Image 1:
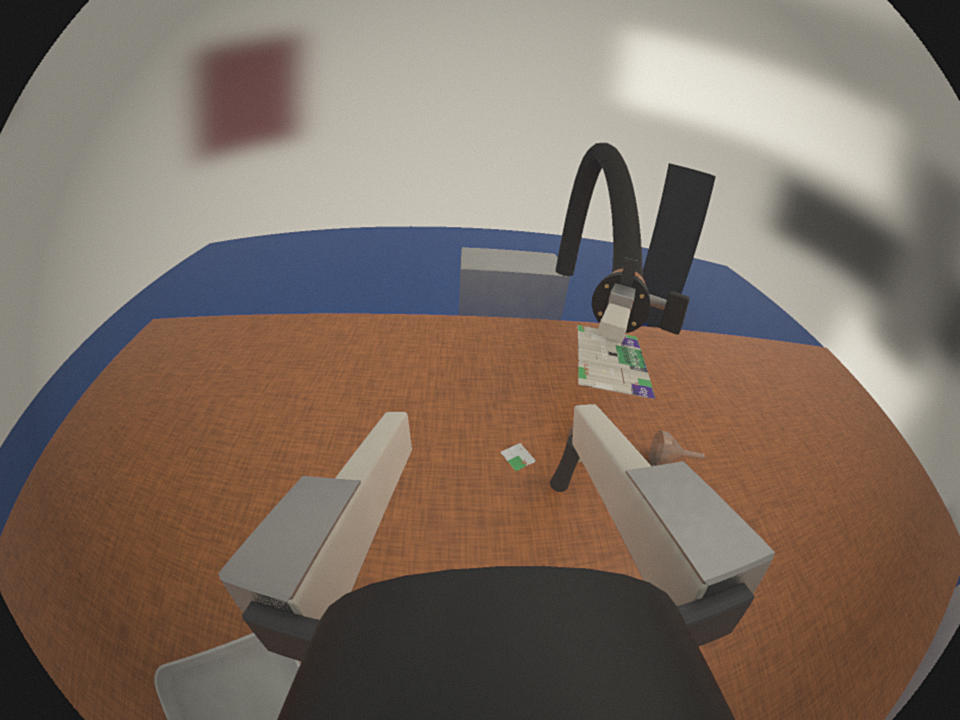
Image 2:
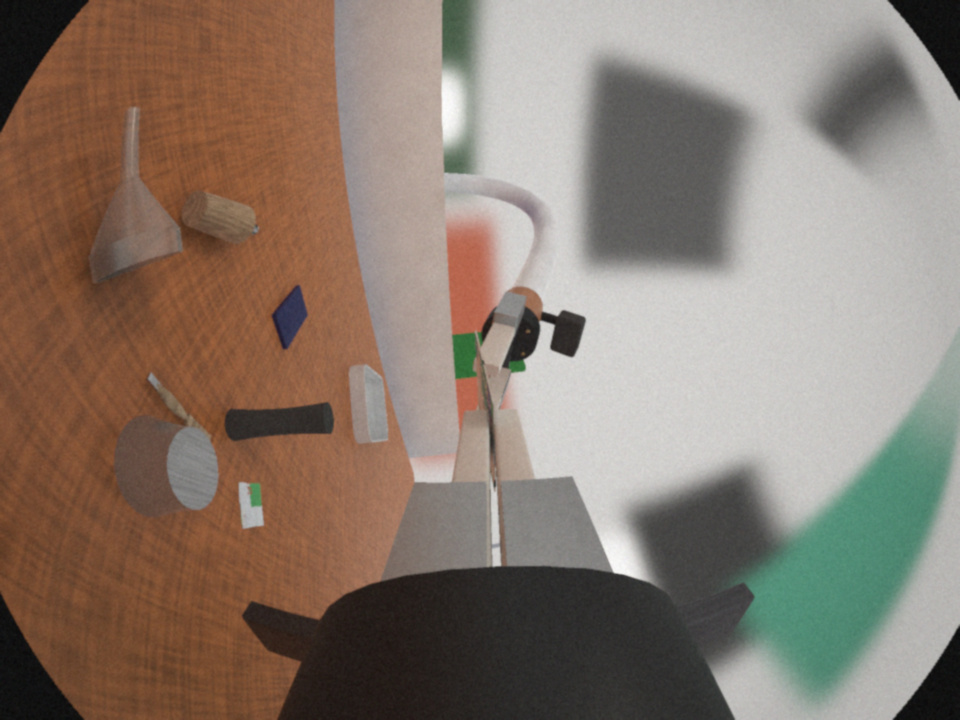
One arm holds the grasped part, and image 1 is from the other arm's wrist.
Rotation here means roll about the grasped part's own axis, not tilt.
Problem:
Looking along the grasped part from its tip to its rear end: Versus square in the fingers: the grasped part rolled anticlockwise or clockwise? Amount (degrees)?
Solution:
0.8° anticlockwise

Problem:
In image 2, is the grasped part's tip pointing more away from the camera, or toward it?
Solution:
Away
